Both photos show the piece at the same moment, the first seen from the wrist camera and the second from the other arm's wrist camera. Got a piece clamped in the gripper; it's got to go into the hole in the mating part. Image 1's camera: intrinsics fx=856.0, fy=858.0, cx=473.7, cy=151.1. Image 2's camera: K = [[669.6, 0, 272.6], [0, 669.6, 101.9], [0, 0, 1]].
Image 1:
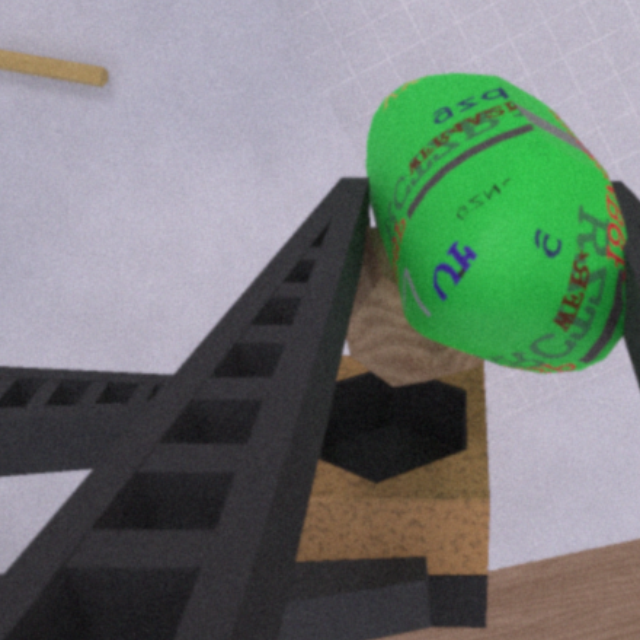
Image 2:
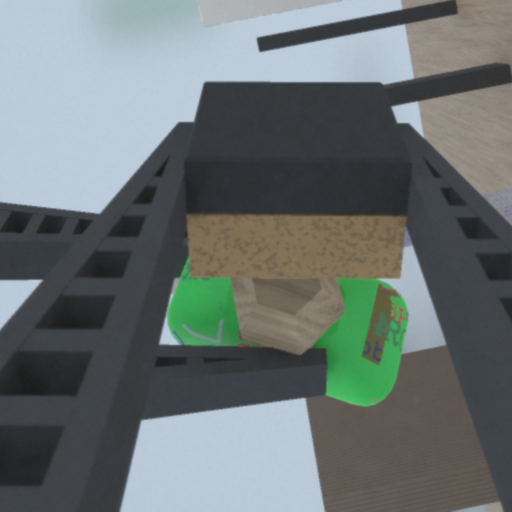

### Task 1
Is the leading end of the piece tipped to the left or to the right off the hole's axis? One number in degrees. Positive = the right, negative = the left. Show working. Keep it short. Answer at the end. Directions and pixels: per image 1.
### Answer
Leading end at (383, 352)
30 mm back along its center line: (493, 198)
If it were straight, that would be at (380, 168)
The difference has a component of 113.5 px to the right
At about 6.99 px/mm, that's 113.5 / 6.99 = 16.2 mm
Its rear end leans asin(16.2 / 30) = 33° that way, so its leading end points to the left
=> -33
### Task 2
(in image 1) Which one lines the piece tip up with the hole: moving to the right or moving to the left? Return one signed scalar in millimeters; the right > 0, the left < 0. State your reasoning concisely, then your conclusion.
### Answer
Leading end at (383, 352), hole at (385, 417)
Gap along the axis ≈ 12.9 mm
Pushed straight in, it lands at (384, 423)
Its miss has a component of 0.5 px to the left
Scale that way ≈ 6.34 px/mm
Offset = 0.5 / 6.34 = 0.1 mm
=> +0.1
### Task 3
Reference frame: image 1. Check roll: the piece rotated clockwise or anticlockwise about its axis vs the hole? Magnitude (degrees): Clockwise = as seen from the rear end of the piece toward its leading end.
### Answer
anticlockwise, 18°
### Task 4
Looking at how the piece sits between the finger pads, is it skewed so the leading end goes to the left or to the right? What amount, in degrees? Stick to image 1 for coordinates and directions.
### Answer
left, 33°
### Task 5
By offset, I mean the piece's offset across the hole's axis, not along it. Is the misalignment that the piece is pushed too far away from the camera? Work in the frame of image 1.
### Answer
No
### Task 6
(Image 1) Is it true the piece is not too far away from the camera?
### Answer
Yes
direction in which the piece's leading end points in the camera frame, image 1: [-0.56, 0.80, 0.24]
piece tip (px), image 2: (285, 278)
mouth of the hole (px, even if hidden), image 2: (293, 225)
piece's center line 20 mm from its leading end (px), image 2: (286, 306)
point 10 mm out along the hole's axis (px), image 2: (292, 266)
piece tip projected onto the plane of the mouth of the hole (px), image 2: (286, 225)
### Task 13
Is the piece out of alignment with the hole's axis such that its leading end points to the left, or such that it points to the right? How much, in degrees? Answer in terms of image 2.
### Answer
left, 1°
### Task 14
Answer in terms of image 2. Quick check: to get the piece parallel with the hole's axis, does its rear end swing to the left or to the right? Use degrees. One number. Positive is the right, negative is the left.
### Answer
-1
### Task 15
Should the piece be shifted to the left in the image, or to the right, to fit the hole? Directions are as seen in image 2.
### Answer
It should be shifted to the right.
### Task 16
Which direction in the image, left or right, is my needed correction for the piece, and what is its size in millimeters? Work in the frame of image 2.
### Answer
Right, 1.4 mm
